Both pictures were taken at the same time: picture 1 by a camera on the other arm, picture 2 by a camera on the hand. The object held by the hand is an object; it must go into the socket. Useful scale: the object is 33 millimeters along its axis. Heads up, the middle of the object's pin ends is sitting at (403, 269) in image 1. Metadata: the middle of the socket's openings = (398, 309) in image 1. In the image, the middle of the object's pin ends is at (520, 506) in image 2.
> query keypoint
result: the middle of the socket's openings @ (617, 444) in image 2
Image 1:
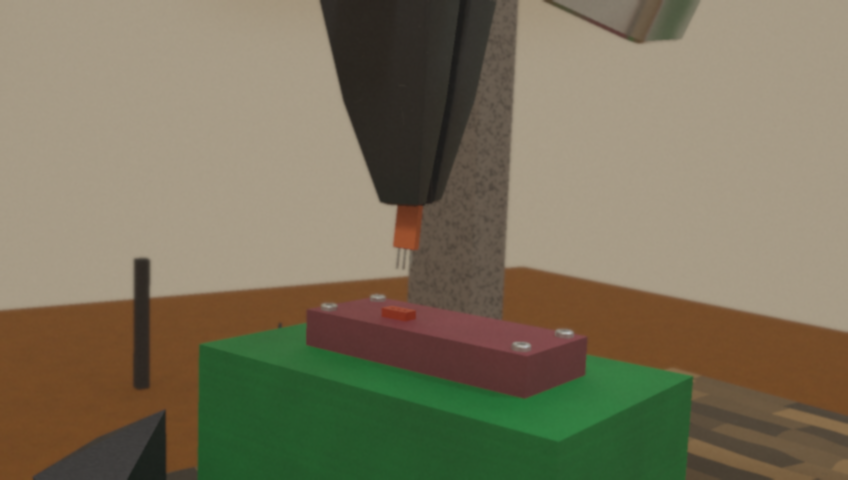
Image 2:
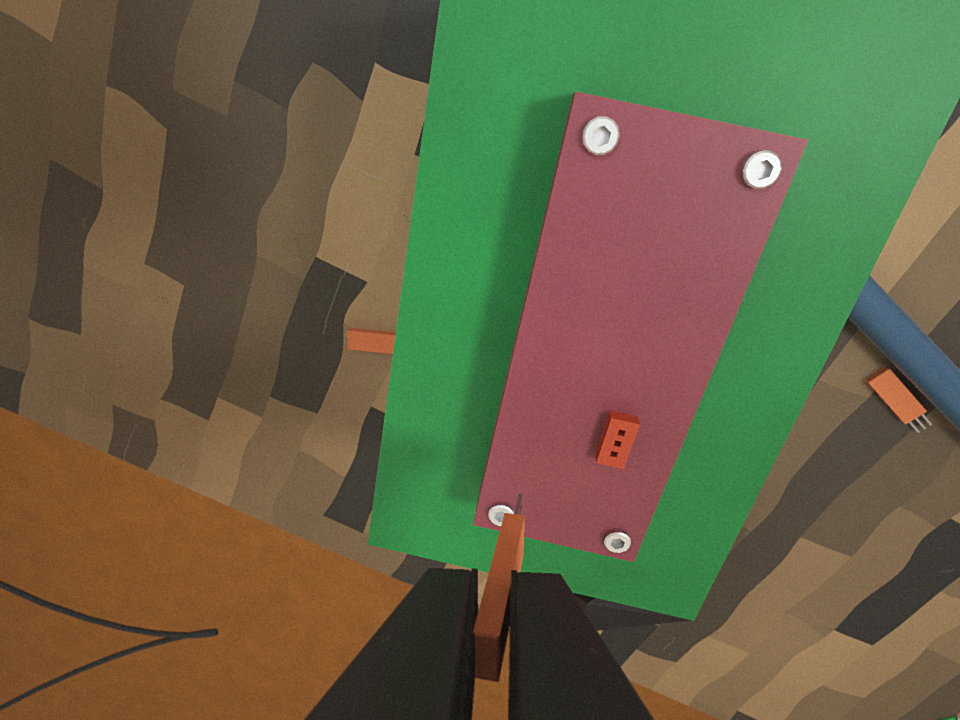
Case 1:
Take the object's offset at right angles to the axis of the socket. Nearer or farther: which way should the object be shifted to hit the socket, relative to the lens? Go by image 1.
Nearer

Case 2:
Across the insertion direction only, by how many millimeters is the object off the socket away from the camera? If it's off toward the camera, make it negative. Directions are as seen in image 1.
+20 mm

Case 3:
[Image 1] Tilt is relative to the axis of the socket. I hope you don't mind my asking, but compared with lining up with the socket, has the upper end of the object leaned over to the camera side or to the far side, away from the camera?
Far side

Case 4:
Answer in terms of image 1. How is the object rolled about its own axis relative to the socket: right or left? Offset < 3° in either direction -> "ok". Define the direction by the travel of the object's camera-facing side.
right

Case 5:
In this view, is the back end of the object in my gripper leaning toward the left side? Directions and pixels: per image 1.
No

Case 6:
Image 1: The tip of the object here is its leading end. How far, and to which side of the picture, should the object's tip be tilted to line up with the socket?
4° to the right

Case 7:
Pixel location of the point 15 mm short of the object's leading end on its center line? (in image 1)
(407, 228)

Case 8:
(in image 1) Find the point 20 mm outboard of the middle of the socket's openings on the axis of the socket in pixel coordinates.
(401, 250)

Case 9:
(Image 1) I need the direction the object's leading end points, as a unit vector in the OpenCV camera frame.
[-0.11, 0.99, 0.05]

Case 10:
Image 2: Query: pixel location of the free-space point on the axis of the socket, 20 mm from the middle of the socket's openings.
(631, 510)

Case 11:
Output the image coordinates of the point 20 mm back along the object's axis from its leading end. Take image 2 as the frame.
(502, 584)

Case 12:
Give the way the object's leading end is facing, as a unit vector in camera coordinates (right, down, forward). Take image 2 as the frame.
[0.20, -0.37, 0.91]

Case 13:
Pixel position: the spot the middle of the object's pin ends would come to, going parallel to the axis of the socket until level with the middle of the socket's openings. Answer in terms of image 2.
(522, 474)

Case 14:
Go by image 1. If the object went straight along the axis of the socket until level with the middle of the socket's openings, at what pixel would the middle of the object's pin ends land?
(402, 298)

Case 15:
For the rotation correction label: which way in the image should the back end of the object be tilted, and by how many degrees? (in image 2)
Right, 5°

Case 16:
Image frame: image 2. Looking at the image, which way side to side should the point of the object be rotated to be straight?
Left
